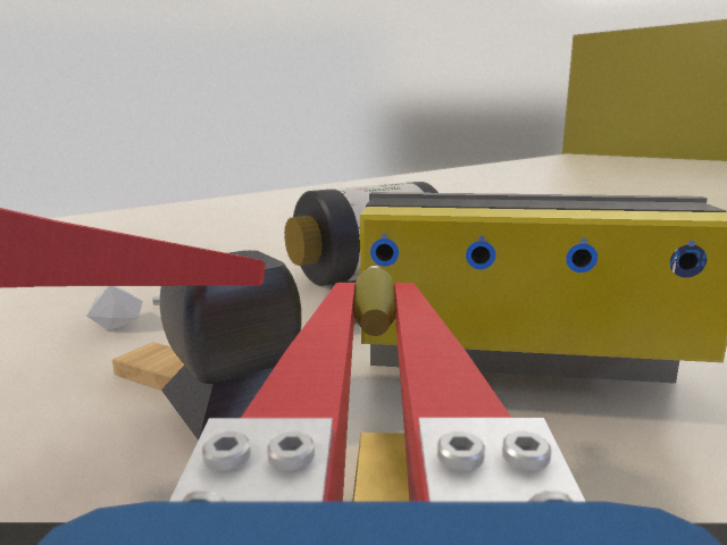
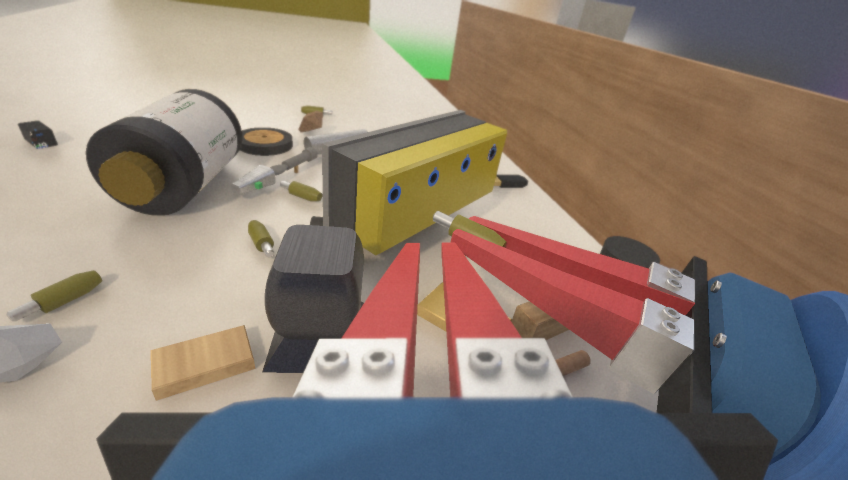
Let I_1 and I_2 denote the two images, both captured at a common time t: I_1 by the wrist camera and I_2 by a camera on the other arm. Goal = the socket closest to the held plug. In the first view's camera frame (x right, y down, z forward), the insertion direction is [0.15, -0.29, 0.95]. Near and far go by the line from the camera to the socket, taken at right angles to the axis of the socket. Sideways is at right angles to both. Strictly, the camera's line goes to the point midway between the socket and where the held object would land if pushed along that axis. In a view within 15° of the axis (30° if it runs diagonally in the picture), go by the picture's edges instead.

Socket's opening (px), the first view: (384, 252)
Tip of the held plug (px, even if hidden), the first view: (374, 273)
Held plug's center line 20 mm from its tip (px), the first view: (374, 297)
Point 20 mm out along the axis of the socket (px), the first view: (377, 267)
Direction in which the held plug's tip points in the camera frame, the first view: [0.01, -0.34, 0.94]
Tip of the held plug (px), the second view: (434, 215)
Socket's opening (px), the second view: (394, 194)
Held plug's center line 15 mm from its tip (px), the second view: (461, 228)
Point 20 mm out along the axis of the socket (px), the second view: (424, 210)
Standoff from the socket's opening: 26 mm
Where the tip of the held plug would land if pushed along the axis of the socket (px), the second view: (394, 194)
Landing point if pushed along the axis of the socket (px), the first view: (384, 252)
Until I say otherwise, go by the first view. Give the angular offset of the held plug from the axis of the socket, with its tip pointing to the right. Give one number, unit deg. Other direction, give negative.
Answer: -8
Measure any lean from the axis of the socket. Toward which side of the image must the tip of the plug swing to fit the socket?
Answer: Right
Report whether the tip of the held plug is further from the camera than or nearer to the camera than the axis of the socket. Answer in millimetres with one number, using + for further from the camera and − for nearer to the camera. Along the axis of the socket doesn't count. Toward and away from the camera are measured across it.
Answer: 0
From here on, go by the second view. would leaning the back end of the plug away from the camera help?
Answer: no
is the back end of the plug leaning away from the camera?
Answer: yes
